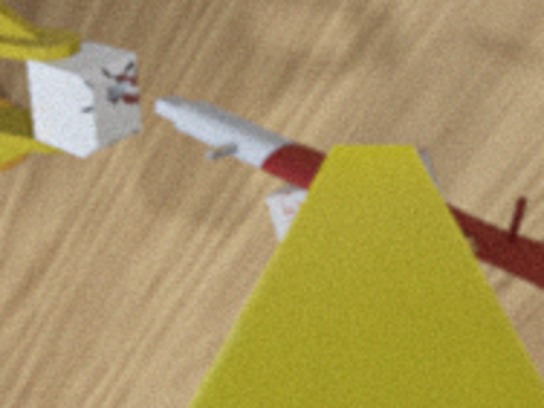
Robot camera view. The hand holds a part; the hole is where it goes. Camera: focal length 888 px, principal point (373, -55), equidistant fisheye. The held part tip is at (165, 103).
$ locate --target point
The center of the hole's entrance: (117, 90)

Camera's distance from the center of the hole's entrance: 16.7 cm

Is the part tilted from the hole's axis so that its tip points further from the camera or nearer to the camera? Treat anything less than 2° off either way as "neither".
Nearer

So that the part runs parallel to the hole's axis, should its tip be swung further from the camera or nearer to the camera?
Further
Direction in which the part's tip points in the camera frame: [-0.85, -0.24, 0.48]
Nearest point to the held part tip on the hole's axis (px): (183, 110)

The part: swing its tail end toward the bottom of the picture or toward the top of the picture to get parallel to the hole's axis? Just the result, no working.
Up

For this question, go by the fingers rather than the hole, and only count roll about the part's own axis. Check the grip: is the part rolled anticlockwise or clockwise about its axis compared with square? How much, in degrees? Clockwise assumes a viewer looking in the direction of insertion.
Hard to tell from this view: somewhere between 39° clockwise and 3° clockwise. A closer look or another angle would help.

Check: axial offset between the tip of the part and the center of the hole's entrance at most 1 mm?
No

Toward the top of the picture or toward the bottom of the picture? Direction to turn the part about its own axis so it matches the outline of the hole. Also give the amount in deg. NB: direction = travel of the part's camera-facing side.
Can't tell exactly from this view: somewhere between 2° up and 35° down. A closer look or another angle would help.

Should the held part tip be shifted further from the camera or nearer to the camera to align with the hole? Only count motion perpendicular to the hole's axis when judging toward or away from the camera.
Further

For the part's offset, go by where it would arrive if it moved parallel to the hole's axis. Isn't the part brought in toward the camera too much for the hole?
Yes
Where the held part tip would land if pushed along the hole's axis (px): (99, 83)
